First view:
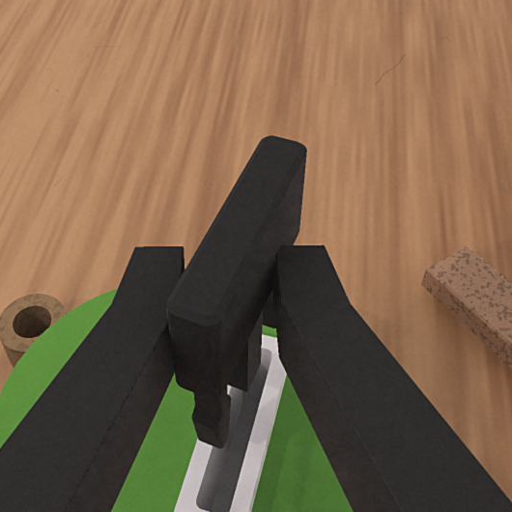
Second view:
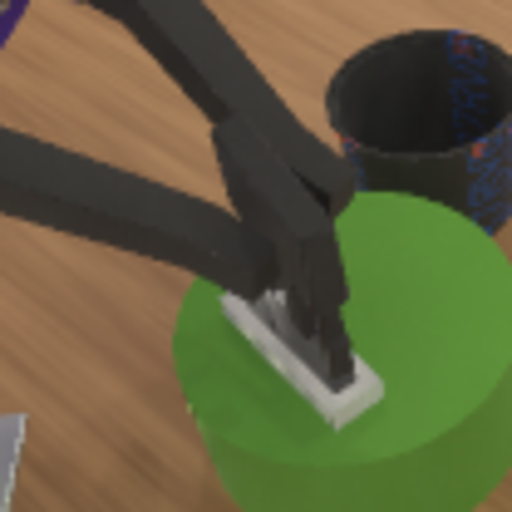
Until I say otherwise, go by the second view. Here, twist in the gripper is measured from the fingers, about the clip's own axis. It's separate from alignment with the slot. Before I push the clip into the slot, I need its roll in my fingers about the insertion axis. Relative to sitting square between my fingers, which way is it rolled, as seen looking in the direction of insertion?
Clockwise

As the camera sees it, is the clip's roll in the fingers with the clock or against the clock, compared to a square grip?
with the clock

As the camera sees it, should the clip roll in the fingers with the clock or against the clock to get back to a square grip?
against the clock

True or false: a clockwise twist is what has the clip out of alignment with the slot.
True

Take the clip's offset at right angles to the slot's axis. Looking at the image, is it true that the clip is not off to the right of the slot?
No

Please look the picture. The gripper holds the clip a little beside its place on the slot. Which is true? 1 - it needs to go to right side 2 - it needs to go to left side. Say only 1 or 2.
2

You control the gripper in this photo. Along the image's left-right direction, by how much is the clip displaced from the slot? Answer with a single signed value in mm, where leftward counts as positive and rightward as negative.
-2.9 mm

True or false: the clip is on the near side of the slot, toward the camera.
True
